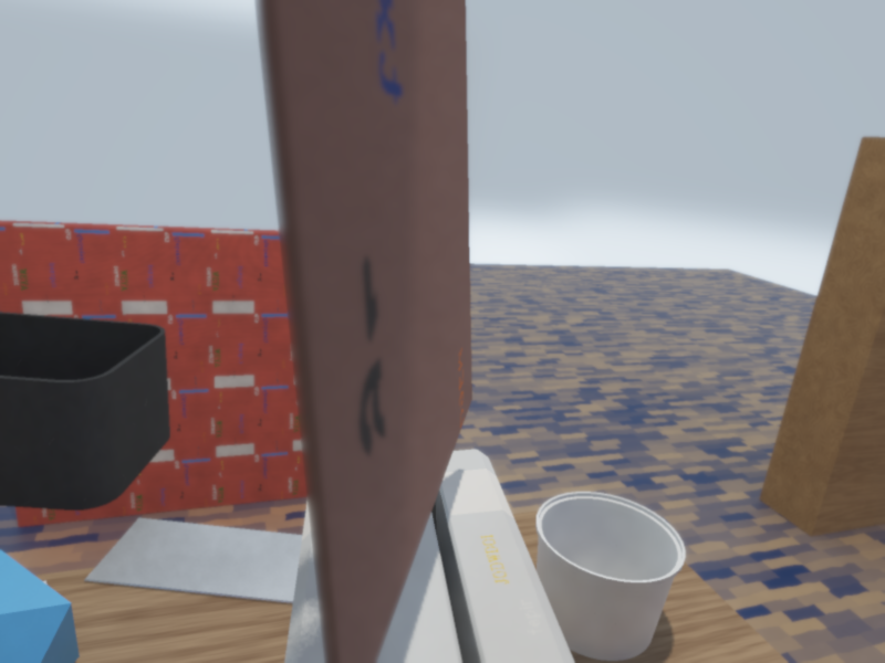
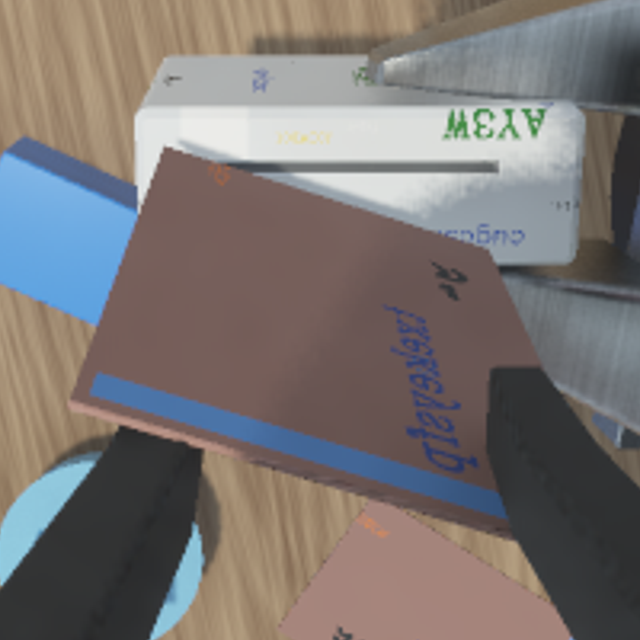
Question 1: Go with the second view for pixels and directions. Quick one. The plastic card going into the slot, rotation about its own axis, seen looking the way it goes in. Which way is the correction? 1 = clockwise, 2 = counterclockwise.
2
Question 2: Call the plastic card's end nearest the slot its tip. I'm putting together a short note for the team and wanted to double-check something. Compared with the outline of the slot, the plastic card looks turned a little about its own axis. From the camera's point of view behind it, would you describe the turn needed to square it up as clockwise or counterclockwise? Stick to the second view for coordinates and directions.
Counterclockwise
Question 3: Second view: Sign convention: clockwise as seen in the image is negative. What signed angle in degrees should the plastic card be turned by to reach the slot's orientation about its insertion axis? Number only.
18
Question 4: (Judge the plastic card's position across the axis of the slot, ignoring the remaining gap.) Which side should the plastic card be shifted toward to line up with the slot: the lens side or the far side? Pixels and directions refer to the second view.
the lens side
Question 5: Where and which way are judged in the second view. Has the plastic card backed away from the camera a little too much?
Yes
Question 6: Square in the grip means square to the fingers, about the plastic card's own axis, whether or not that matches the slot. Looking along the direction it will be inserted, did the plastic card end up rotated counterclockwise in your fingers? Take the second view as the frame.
No
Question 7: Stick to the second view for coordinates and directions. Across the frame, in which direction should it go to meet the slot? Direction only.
right
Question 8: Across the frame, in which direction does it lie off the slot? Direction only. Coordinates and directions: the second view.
left
